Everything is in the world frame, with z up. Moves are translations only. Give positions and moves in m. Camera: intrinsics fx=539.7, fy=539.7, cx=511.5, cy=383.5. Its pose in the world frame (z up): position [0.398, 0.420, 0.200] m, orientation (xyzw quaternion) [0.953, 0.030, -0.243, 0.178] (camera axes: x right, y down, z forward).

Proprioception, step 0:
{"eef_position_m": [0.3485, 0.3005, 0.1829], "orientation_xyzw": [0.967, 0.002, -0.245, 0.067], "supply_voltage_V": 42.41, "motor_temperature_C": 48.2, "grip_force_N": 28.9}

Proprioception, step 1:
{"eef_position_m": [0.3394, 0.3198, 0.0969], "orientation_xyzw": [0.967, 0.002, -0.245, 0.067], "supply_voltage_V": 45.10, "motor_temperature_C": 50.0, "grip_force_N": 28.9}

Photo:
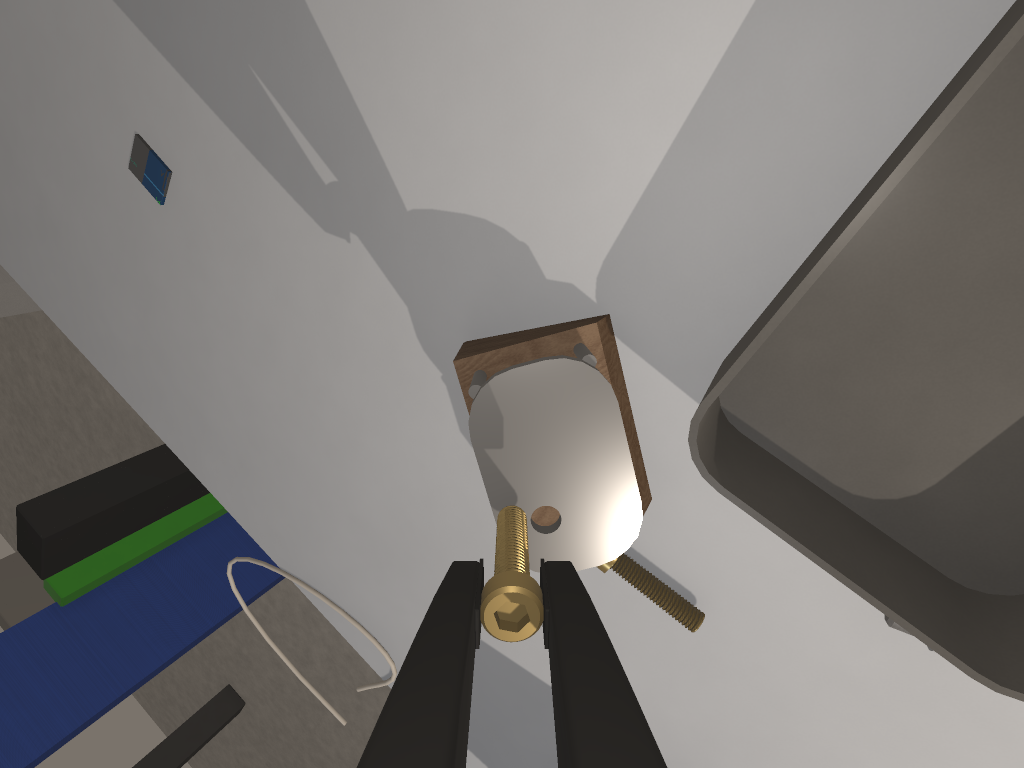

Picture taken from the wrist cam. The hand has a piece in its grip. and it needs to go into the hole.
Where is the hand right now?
[0.3394, 0.3198, 0.0969]
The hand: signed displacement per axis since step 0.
[-0.0091, 0.0193, -0.0860]
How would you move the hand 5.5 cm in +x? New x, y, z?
[0.3944, 0.3198, 0.0969]
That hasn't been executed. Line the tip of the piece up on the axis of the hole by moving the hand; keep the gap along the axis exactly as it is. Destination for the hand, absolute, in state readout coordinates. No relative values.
[0.3498, 0.3158, 0.0919]
